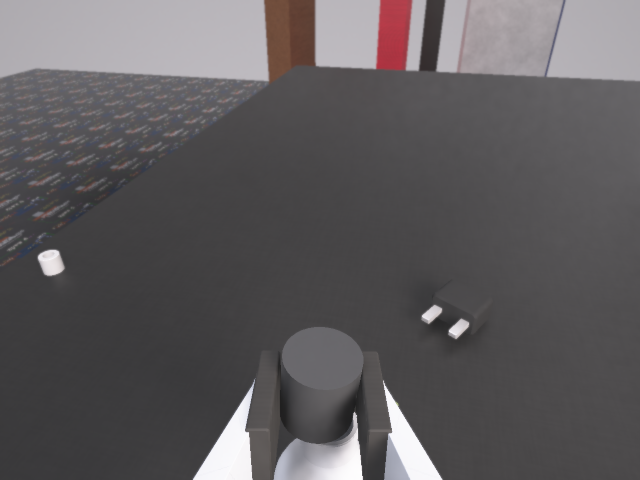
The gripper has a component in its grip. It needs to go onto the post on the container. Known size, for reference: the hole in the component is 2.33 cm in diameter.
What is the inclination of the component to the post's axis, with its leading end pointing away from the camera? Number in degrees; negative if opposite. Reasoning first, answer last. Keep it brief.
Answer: If it were straight, the component would be seen about 43° from end-on
It's seen about 36° from end-on
Its rear end leans 43 - 36 = 7° toward the camera, so its leading end points away from the camera
Answer: 7

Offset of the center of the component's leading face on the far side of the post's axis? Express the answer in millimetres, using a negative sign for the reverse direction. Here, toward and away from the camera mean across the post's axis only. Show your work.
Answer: Leading end at (316, 410), post at (329, 421)
Gap along the axis ≈ 8.6 mm
Pushed straight on, it lands at (315, 426)
Its miss has a component of 5.7 px toward the camera
Scale that way ≈ 2.1 px/mm
Offset = 5.7 / 2.1 = 2.7 mm
Answer: -2.7

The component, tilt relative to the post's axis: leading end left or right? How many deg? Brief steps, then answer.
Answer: Leading end at (316, 410)
20 mm back along its center line: (320, 374)
If it were straight, that would be at (317, 368)
The difference has a component of 3.3 px right
At about 2.85 px/mm, that's 3.3 / 2.85 = 1.2 mm
Its rear end leans asin(1.2 / 20) = 3° that way, so its leading end points left
Answer: 3° left
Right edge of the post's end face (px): (357, 422)
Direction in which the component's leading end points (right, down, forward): [-0.08, 0.83, 0.55]
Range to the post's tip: 18.8 cm
